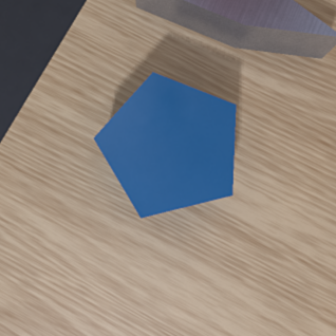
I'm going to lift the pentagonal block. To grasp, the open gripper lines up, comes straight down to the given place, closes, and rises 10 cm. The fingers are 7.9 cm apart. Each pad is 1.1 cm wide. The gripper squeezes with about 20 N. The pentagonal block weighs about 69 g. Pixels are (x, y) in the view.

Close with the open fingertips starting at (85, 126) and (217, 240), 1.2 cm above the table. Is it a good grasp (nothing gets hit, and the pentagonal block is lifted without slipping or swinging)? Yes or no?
Yes
